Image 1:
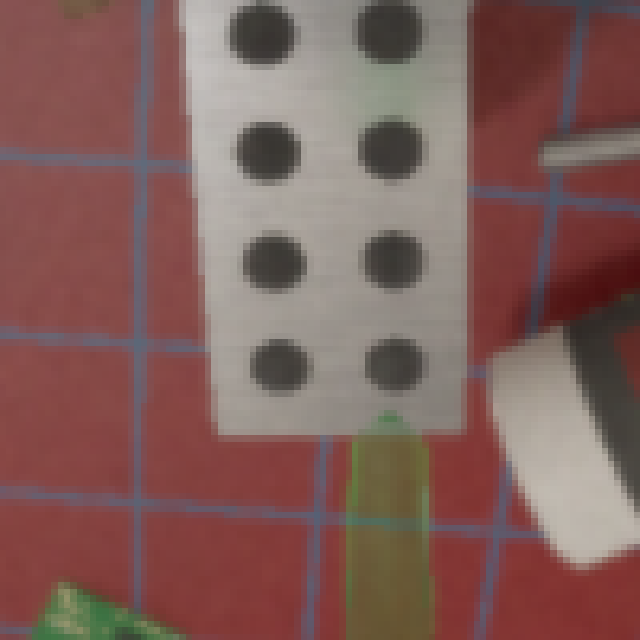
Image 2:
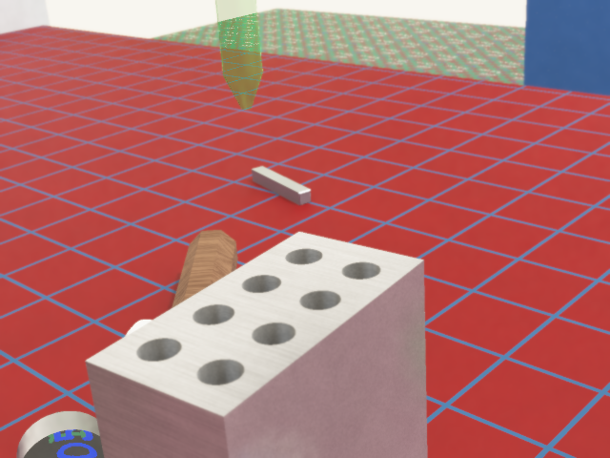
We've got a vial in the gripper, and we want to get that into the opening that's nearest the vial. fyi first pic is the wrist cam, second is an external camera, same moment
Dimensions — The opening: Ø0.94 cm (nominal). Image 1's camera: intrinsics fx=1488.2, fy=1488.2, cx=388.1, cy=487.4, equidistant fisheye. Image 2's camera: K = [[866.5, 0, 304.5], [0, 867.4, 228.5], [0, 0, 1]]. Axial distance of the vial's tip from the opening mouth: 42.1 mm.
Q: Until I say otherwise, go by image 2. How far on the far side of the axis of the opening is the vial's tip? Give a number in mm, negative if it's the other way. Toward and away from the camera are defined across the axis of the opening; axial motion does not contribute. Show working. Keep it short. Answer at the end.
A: Image 2: tip at (246, 108), opening at (261, 283)
Image 1: tip at (388, 418), opening at (393, 261)
Let g be the gap along the axis, d the offset away from image 2's camera, and s the offset to the right in image 2
s ≈ 0.5 mm
In image 2 it looks 37.5 mm out along the axis: 0.9 g + 0.45 d = 37.5
In image 1 it looks -0.7 mm across the axis (right is positive): 0.67 d - 0.75 s = -0.7
Solving: g = 41.9 mm, d = -0.5 mm
=> -0.5
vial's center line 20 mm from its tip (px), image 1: (388, 518)
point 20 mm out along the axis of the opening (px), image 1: (394, 328)
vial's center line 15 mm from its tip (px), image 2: (239, 38)
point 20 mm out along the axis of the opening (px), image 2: (253, 204)
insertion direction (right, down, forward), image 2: [0.07, 0.92, 0.39]
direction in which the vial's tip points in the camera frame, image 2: [0.07, 0.92, 0.39]
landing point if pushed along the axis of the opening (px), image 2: (263, 284)
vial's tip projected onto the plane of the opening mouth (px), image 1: (388, 261)
